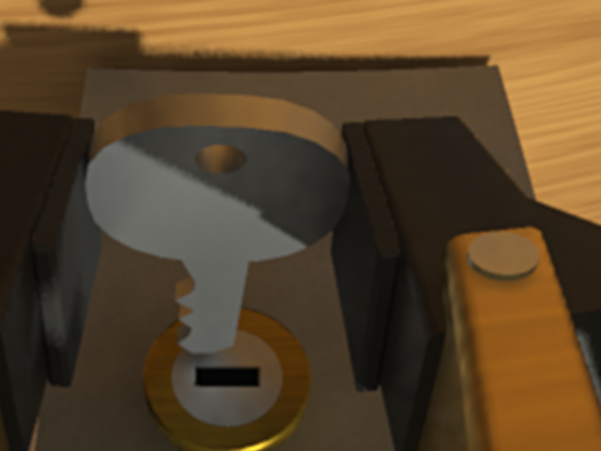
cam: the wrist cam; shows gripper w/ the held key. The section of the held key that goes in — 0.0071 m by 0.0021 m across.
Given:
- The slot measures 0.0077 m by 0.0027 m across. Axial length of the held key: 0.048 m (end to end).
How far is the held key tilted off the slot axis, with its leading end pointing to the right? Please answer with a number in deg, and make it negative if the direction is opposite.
-2
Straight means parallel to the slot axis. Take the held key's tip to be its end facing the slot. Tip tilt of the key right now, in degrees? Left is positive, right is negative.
+2°
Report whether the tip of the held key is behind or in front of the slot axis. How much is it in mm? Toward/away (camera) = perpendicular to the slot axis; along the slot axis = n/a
4 mm behind
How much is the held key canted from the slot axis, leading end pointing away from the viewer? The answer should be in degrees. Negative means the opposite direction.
-3
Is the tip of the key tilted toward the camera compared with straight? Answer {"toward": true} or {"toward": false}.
{"toward": true}
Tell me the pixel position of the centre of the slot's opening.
(227,377)
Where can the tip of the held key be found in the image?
(201,345)
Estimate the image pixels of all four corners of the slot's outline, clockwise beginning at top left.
(195,366), (259,366), (259,386), (194,386)
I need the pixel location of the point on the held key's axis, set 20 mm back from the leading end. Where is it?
(208,275)
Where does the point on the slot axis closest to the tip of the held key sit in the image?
(227,372)
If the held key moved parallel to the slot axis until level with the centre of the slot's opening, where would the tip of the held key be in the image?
(202,350)
